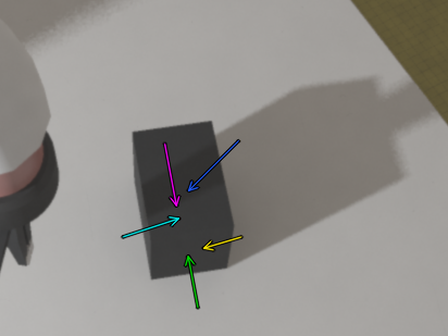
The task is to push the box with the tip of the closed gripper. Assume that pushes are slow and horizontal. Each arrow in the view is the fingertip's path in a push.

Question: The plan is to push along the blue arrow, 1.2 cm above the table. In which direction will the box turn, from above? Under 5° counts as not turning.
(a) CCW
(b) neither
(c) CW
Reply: a
